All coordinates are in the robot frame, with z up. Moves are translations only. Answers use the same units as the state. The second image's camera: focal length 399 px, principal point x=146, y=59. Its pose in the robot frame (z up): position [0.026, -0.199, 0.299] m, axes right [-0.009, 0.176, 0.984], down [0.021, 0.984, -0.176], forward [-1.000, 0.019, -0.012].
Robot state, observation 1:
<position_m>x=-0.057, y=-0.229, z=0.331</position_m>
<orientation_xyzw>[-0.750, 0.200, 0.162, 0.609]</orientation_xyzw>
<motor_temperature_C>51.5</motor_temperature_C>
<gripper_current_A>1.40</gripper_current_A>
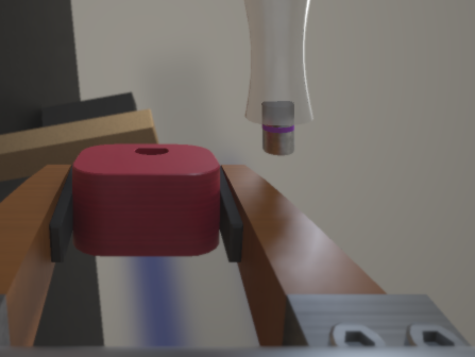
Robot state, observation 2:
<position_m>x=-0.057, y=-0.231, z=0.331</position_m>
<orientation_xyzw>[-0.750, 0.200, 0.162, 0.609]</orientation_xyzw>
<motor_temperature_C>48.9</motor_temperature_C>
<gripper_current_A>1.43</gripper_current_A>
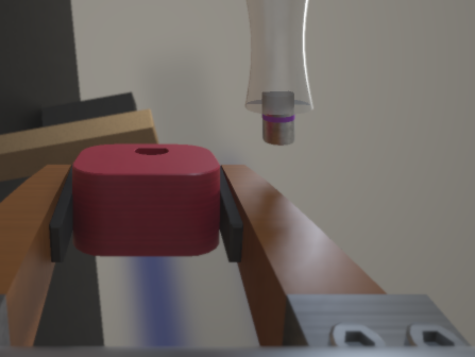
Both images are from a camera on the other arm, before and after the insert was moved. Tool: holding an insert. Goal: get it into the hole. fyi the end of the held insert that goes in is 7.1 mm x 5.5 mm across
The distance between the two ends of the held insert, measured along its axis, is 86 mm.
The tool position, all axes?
x=-0.057, y=-0.231, z=0.331

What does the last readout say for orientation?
[-0.750, 0.200, 0.162, 0.609]
